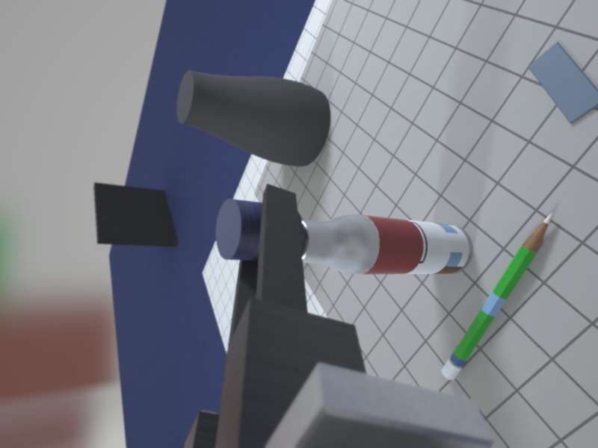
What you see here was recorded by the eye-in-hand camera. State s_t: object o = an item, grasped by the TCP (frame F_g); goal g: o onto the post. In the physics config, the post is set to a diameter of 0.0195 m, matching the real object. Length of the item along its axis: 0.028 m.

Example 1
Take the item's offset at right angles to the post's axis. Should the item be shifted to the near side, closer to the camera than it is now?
No

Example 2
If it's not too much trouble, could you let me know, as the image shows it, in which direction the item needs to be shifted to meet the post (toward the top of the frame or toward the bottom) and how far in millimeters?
Toward the bottom of the frame, 3.2 mm

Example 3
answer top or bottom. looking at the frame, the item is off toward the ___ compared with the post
top
